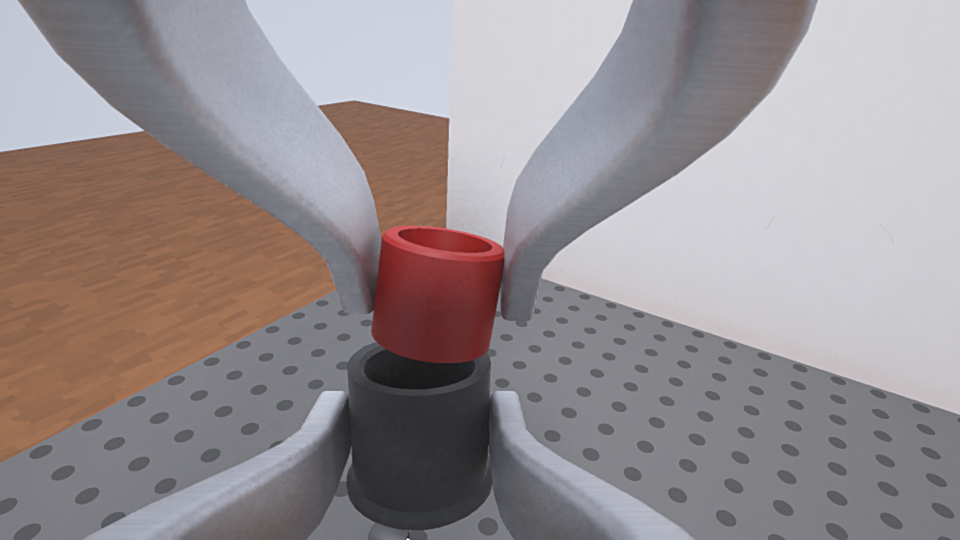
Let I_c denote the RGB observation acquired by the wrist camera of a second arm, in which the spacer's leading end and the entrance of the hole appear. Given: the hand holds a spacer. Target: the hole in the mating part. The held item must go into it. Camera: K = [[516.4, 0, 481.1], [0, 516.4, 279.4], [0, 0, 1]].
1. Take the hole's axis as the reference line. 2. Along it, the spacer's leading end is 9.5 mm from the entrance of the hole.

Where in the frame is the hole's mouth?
[420, 361]
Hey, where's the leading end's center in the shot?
[431, 335]
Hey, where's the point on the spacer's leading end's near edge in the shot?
[432, 362]
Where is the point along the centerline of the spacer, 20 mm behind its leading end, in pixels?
[445, 243]
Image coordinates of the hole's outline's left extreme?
[363, 362]
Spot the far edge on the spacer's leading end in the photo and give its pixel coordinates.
[430, 314]
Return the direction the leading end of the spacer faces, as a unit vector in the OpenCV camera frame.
[-0.16, 0.95, 0.28]
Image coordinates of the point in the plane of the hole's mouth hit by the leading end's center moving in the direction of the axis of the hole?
[431, 377]
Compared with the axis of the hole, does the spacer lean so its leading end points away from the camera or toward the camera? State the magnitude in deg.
away, 1°
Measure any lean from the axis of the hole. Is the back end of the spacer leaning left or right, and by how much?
Right, 8°
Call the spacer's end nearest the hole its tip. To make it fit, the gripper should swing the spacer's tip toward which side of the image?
Right
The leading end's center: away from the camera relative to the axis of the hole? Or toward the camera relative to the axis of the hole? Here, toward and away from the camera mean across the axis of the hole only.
toward
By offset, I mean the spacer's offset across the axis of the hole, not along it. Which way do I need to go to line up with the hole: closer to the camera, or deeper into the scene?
Deeper into the scene.
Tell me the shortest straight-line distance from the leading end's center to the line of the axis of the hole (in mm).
8.8 mm
